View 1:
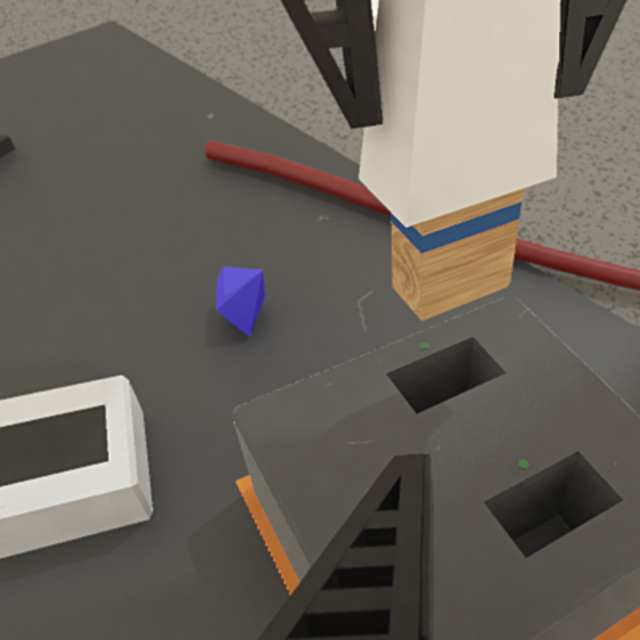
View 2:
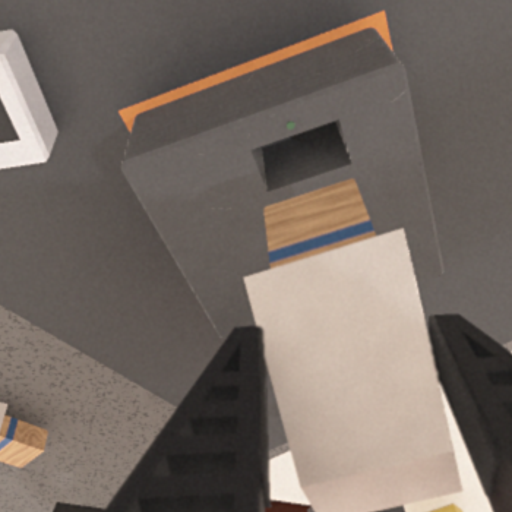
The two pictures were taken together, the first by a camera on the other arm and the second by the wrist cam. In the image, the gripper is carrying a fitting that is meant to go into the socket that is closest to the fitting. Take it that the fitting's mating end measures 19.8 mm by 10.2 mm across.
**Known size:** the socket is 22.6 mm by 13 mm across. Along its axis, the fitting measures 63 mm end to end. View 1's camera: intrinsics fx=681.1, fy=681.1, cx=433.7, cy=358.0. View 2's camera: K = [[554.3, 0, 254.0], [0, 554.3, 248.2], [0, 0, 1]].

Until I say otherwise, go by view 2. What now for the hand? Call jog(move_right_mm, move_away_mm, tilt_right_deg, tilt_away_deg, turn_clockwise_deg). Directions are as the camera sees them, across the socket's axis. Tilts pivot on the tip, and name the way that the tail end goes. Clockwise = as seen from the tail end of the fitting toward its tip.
jog(0.1, 0.0, 0, 0, 0)
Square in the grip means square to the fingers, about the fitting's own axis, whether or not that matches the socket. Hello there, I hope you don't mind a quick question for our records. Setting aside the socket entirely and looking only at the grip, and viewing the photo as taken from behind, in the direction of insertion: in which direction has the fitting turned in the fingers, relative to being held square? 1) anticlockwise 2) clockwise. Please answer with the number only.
1
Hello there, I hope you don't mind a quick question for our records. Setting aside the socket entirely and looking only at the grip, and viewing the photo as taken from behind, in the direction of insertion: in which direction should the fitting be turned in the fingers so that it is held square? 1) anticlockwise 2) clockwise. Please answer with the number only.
2
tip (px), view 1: [451, 288]
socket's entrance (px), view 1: [446, 373]
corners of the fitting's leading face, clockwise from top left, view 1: [395, 290], [477, 259], [506, 287], [421, 320]
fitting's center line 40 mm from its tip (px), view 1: [464, 81]
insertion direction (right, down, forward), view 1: [-0.03, 0.69, 0.72]
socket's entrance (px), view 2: [301, 157]
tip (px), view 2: [314, 210]
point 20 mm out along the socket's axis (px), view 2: [312, 200]
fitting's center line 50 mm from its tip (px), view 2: [362, 404]
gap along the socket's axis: 23.8 mm
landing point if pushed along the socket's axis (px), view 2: [301, 157]
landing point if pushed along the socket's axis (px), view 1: [446, 373]
